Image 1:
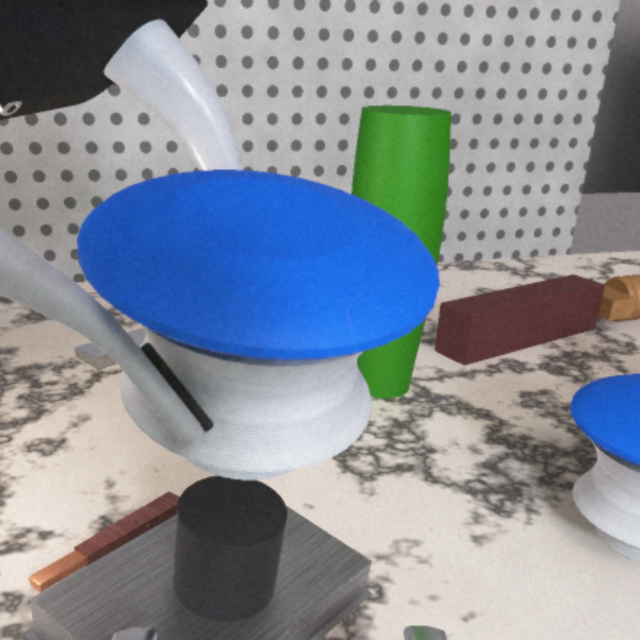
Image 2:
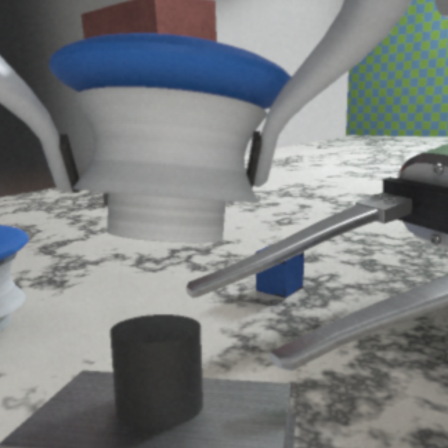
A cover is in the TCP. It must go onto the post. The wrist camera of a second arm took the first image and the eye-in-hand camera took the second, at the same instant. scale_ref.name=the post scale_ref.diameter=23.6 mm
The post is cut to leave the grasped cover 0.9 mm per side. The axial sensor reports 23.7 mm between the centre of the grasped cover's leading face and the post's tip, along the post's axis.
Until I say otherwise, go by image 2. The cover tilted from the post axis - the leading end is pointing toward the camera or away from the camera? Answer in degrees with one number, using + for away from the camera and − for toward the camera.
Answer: -2

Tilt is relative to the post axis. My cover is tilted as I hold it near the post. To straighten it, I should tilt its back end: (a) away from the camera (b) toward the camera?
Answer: b

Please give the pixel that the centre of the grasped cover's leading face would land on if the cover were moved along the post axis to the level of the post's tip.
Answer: (169, 324)

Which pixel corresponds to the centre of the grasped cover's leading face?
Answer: (165, 236)

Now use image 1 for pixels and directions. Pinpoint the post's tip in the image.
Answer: (233, 508)

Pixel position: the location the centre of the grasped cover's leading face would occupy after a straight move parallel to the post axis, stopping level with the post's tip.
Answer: (232, 520)

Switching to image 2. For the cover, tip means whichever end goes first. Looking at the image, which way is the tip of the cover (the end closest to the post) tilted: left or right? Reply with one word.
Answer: left

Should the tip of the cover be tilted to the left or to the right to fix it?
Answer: The tip should be tilted to the right.

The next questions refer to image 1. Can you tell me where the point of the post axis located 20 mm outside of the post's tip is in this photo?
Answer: (241, 432)

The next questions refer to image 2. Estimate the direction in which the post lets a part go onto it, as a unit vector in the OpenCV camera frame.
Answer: [0.02, 0.98, 0.21]

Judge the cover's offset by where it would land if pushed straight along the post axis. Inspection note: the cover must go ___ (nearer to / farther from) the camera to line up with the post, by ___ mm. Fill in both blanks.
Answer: Nearer to, 1.7 mm

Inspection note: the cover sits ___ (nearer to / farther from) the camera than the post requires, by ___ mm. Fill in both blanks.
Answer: Farther from, 1.7 mm

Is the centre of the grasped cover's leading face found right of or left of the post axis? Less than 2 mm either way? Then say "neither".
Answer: right

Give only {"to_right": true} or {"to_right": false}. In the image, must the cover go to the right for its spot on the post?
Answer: {"to_right": false}

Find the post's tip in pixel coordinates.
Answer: (155, 327)

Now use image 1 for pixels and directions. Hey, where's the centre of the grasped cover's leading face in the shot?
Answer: (243, 428)

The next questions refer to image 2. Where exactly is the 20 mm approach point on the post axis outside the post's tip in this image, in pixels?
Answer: (152, 251)

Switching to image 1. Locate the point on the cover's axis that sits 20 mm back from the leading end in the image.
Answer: (253, 342)

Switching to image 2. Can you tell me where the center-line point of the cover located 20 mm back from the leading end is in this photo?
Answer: (170, 155)
